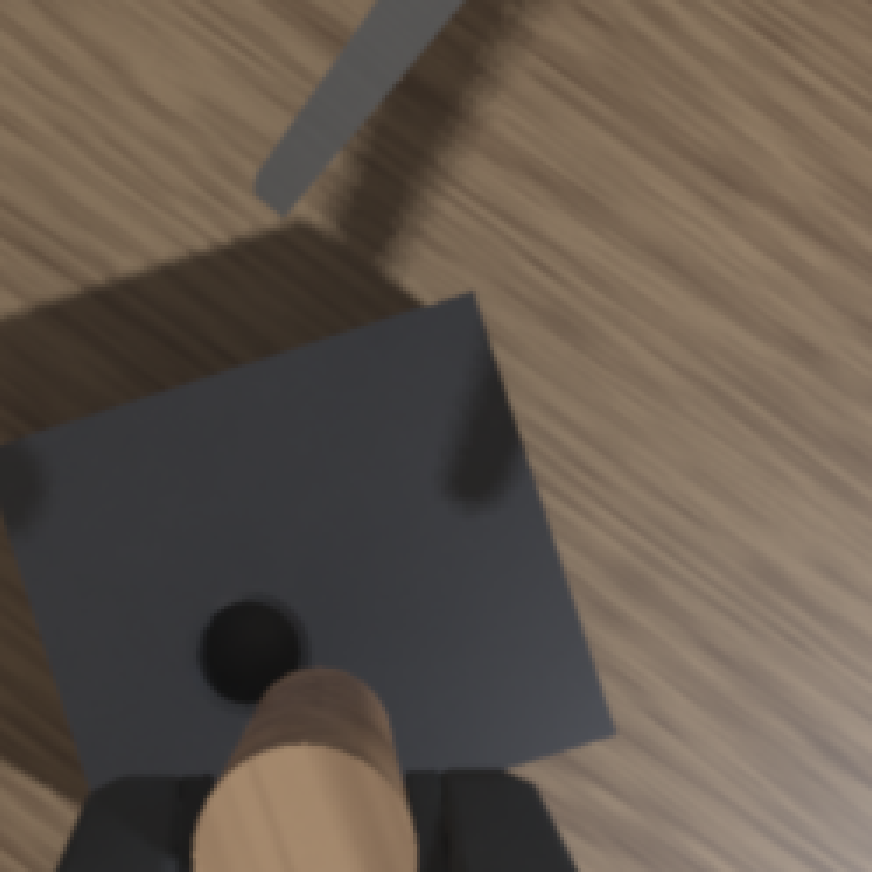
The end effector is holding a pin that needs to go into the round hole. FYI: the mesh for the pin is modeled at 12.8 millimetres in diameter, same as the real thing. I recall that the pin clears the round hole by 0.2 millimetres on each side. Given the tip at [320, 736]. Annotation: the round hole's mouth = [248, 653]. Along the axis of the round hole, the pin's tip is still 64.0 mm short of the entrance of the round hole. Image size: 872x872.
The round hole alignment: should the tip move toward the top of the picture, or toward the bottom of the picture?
Up
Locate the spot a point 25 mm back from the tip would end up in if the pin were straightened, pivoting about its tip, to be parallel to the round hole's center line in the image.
[323, 771]
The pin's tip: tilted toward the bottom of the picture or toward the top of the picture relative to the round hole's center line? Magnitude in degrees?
1° down
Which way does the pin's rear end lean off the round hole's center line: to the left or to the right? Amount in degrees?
1° left
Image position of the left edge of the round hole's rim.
[196, 653]
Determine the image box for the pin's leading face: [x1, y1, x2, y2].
[251, 667, 389, 805]
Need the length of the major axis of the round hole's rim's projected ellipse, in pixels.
104
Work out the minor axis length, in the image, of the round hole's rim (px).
103
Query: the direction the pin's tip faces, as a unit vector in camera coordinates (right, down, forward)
[0.07, 0.00, 1.00]
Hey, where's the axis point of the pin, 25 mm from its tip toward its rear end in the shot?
[316, 768]
